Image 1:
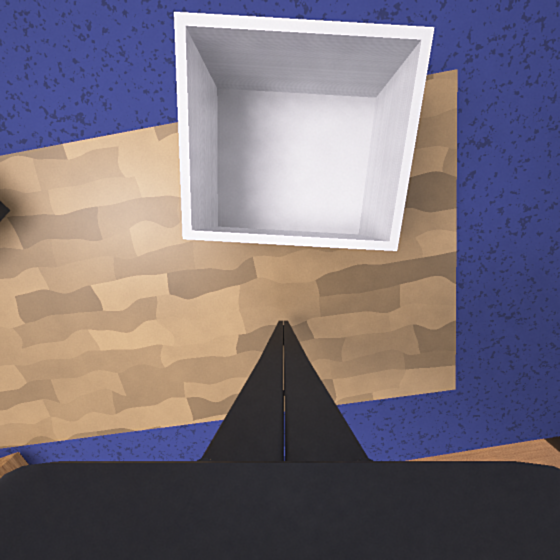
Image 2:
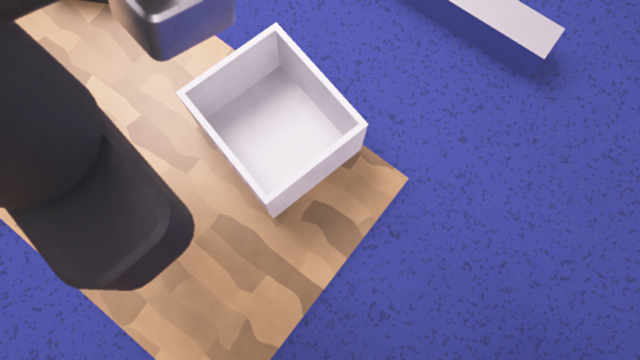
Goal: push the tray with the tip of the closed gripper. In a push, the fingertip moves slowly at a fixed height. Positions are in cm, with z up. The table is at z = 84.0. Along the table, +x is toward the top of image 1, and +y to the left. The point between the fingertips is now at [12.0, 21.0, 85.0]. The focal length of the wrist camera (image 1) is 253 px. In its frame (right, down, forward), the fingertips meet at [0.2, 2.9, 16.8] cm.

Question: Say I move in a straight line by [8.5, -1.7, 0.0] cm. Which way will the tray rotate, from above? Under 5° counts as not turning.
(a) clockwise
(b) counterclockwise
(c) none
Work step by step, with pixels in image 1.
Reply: The push goes from [283, 323] to [312, 189].
In image 1, it goes mostly up.
The center of mass is at [293, 159]. Projected to the push's height, it's at [292, 163].
The push's line passes right of the center of mass.
Pushing up, right of the center of mass, turns it counterclockwise.
Answer: b

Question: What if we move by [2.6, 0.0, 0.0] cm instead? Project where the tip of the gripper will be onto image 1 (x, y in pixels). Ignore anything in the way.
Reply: [283, 286]
